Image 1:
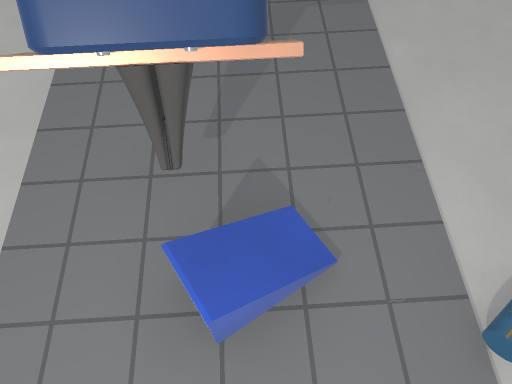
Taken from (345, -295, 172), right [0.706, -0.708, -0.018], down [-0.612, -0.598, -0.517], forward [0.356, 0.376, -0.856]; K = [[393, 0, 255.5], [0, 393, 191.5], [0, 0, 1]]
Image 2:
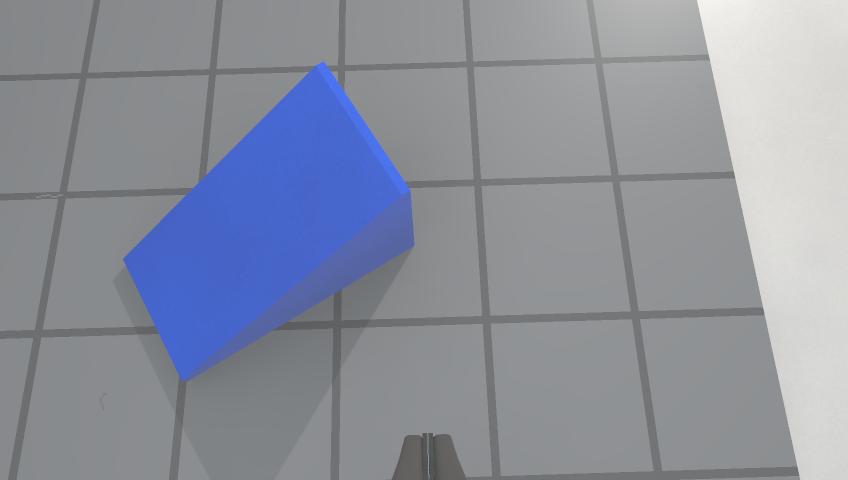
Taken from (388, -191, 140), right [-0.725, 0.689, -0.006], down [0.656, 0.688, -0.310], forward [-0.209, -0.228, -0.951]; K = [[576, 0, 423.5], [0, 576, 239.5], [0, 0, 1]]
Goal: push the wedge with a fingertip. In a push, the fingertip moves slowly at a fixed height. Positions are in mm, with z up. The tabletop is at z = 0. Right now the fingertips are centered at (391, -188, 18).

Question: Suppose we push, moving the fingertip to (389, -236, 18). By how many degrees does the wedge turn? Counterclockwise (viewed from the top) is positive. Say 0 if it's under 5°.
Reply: -12

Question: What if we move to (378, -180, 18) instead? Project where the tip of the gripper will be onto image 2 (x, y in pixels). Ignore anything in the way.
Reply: (502, 431)
